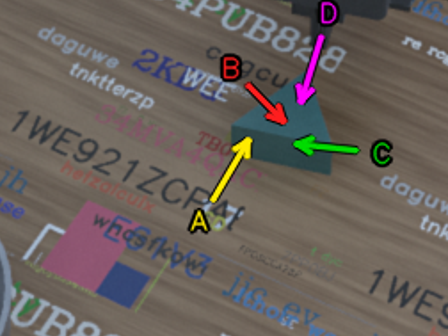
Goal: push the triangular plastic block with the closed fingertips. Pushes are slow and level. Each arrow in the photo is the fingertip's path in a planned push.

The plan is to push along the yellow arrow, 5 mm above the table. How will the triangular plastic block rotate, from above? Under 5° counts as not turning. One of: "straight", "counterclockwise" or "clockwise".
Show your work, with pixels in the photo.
The push goes from (213, 199) to (248, 140).
In the photo, it goes mostly up.
The center of mass is at (290, 128). Projected to the push's height, it's at (289, 138).
The push's line passes left of the center of mass.
Pushing up, left of the center of mass, turns it clockwise.
Answer: clockwise
